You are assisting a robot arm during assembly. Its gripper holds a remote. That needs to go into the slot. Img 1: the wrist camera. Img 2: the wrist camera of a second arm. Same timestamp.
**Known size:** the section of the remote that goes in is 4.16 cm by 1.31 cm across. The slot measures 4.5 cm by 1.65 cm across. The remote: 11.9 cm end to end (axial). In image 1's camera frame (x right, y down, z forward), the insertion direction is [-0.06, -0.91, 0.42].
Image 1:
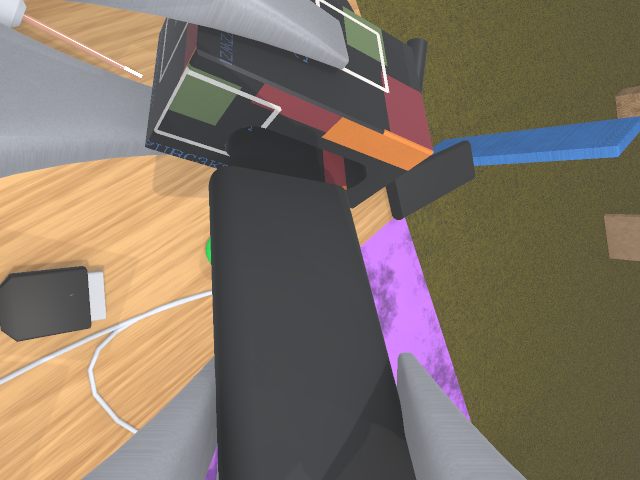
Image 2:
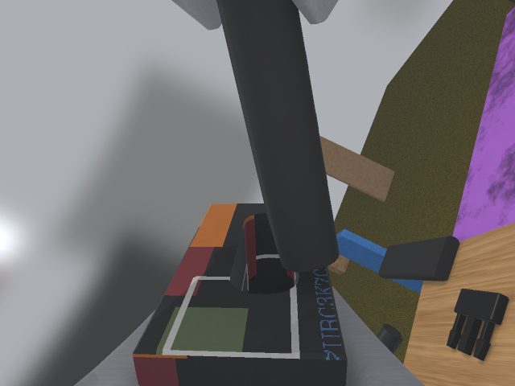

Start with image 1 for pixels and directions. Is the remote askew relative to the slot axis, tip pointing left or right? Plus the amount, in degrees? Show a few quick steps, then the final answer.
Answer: Tip at (280, 190)
50 mm back along its center line: (305, 352)
If it were straight, that would be at (285, 363)
The difference has a component of 20.1 px right
At about 4.16 px/mm, that's 20.1 / 4.16 = 4.8 mm
Its tail end leans asin(4.8 / 50) = 6° that way, so its tip points left
Final answer: left, 6°
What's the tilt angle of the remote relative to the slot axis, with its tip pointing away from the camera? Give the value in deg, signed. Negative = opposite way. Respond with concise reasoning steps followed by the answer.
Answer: If it were straight, the remote would be seen about 59° from end-on
It's seen about 50° from end-on
Its tail end leans 59 - 50 = 9° towards the camera, so its tip points away from the camera
Final answer: 9
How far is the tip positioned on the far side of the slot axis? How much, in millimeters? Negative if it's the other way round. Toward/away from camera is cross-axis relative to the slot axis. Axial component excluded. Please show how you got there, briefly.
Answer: Image 1: tip at (280, 190), slot at (300, 162)
Image 2: tip at (296, 229), slot at (267, 244)
Let g be the gap along the axis, d the offset away from image 1's camera, and s the offset to the right in image 1
s ≈ -6.3 mm
In image 1 it looks 7.9 mm out along the axis: 0.82 g + 0.57 d + 0.02 s = 7.9
In image 2 it looks 7.9 mm across the axis (right is positive): 0.87 d - 0.49 s = 7.9
Solving: g = 5.9 mm, d = 5.5 mm
Final answer: 5.5
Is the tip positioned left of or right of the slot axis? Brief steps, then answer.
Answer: Tip at (280, 190), slot at (300, 162)
Gap along the axis ≈ 5.9 mm
Pushed straight in, it lands at (280, 173)
Its miss has a component of 21.2 px left
Scale that way ≈ 3.38 px/mm
Offset = 21.2 / 3.38 = 6.3 mm
Final answer: left
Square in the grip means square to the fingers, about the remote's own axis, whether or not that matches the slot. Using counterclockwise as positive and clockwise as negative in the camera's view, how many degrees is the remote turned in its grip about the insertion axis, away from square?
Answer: -26°
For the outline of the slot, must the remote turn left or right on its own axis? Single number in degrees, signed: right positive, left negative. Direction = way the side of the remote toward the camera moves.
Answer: 9
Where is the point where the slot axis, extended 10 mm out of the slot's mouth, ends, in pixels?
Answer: (302, 191)
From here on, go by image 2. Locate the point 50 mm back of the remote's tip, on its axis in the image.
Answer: (255, 27)
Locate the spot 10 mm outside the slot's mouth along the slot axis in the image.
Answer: (266, 211)
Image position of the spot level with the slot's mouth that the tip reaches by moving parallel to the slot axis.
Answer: (296, 248)
